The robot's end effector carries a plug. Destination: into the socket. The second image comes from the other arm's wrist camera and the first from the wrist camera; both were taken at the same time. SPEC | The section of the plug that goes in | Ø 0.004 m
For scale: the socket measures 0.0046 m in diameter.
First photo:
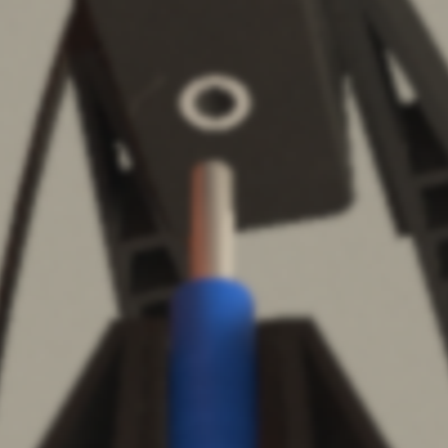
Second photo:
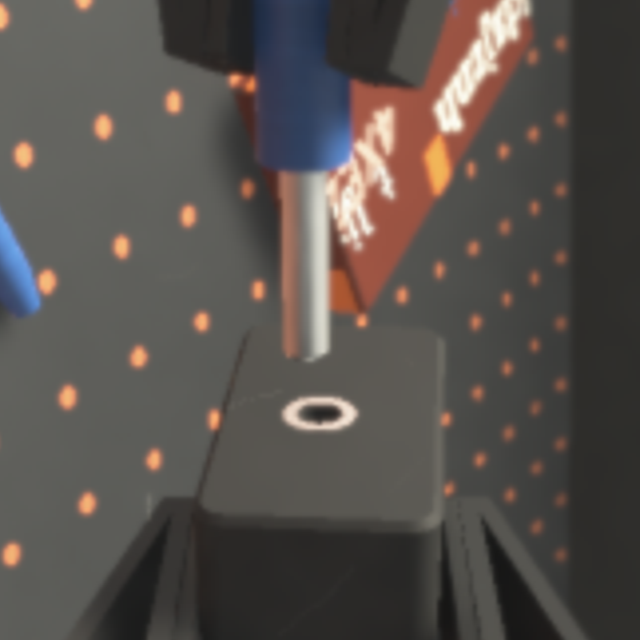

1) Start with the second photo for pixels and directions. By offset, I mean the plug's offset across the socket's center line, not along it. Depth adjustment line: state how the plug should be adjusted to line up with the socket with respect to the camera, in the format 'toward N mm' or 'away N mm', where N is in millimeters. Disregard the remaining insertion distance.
away 3 mm

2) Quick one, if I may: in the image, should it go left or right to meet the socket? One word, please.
right

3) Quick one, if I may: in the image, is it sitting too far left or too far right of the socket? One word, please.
left

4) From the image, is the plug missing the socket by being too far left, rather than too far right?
Yes
